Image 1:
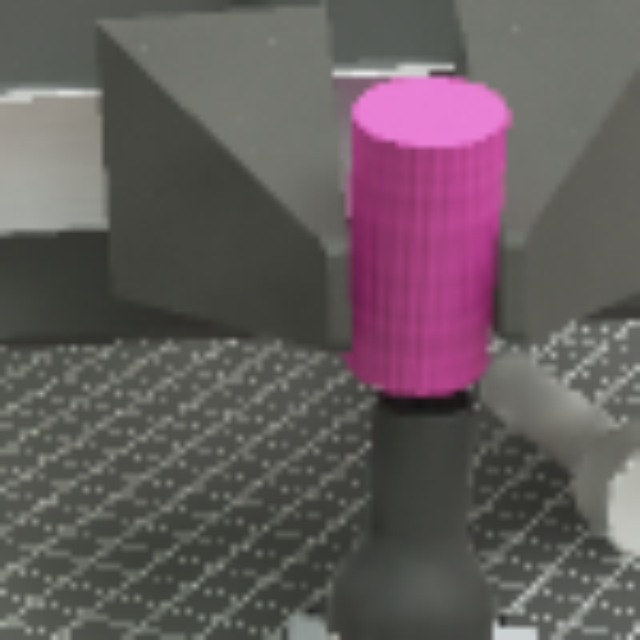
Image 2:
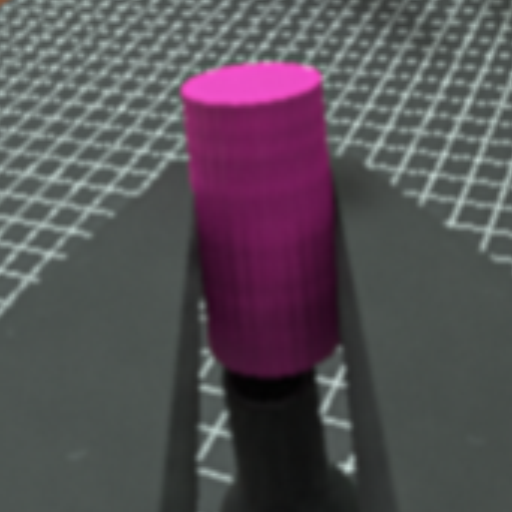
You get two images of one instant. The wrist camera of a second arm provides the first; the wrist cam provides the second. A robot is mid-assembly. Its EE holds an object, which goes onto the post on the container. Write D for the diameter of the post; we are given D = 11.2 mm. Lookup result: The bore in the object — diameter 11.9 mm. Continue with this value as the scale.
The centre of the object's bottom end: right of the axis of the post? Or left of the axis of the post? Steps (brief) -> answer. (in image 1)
Bottom at (415, 356), post at (426, 399)
Gap along the axis ≈ 5.0 mm
Pushed straight on, it lands at (412, 398)
Its miss has a component of 14.1 px left
Scale that way ≈ 9.33 px/mm
Offset = 14.1 / 9.33 = 1.5 mm
Final answer: Left
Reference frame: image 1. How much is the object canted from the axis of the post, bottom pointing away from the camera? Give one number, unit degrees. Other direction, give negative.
14
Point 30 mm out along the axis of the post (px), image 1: (446, 135)
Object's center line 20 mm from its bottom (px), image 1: (424, 197)
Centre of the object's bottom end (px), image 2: (276, 338)
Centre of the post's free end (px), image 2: (268, 372)
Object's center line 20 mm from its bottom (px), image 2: (259, 170)
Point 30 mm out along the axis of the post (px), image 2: (233, 153)
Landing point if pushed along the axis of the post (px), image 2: (281, 371)
